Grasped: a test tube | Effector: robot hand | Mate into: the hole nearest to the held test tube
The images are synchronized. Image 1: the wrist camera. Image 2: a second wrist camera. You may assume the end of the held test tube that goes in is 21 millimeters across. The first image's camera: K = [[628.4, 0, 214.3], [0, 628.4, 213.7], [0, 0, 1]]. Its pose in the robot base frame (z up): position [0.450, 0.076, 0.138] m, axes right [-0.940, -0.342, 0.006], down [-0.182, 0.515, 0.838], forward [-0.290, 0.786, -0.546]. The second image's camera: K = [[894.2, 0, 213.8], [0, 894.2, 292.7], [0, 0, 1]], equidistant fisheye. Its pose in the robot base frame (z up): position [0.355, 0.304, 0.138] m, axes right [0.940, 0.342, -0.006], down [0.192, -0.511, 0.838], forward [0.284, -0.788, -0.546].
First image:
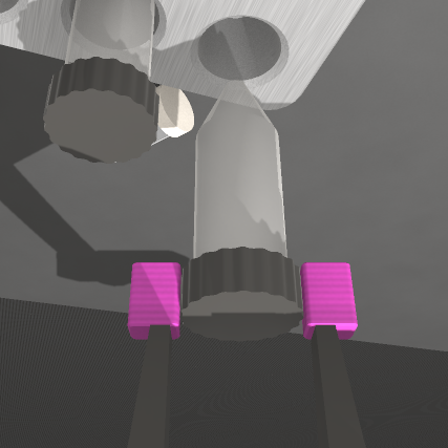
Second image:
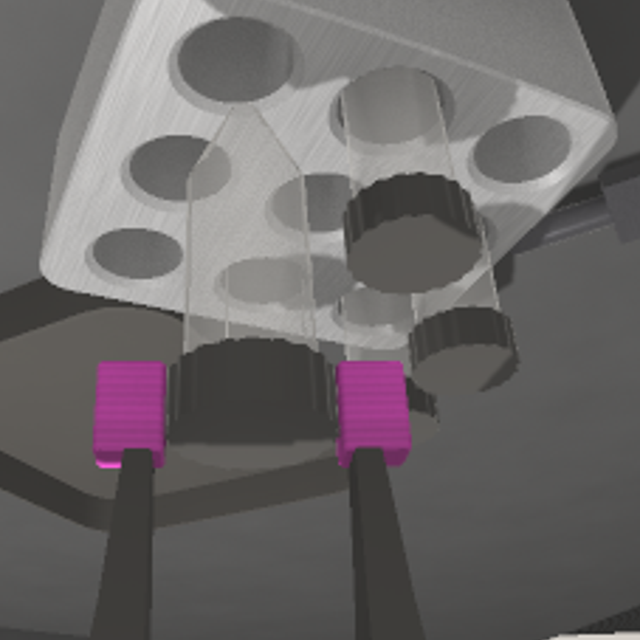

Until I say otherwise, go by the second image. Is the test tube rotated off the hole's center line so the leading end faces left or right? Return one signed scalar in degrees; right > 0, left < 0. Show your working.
Leading end at (243, 111)
50 mm back along its center line: (250, 337)
If it were straight, that would be at (248, 337)
The difference has a component of 1.9 px right
At about 6.28 px/mm, that's 1.9 / 6.28 = 0.3 mm
Its tail end leans asin(0.3 / 50) = 0° that way
Answer: 0
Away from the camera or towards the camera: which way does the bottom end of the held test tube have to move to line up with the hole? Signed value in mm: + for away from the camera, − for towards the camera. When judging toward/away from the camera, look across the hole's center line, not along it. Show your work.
The second image: leading end at (243, 111), hole at (236, 68)
The first image: leading end at (235, 86), hole at (239, 55)
Let g be the gap along the axis, d the offset away from the second image's camera, and s the offset to the right in the second image
s ≈ 1.3 mm
In the second image it looks 8.3 mm out along the axis: 0.68 g + 0.74 d = 8.3
In the first image it looks 8.2 mm out along the axis: 0.68 g - 0.73 d - 0.02 s = 8.2
Solving: g = 12.2 mm, d = 0.1 mm
Answer: -0.1
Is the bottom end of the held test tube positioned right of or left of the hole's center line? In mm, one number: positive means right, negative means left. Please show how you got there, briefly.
Leading end at (243, 111), hole at (236, 68)
Gap along the axis ≈ 12.2 mm
Pushed straight in, it lands at (242, 68)
Its miss has a component of 6.7 px right
Scale that way ≈ 4.97 px/mm
Offset = 6.7 / 4.97 = 1.3 mm
Answer: 1.3
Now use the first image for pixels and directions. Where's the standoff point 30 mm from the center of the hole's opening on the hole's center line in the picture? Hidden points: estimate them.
(242, 137)
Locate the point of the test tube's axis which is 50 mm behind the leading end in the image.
(239, 246)
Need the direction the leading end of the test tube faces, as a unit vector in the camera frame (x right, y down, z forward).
[0.00, -0.84, 0.55]
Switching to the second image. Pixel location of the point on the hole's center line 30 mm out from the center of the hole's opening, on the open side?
(237, 181)
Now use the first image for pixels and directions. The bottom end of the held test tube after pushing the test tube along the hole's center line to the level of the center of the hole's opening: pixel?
(234, 55)
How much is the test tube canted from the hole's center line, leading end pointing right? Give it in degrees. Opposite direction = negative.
0
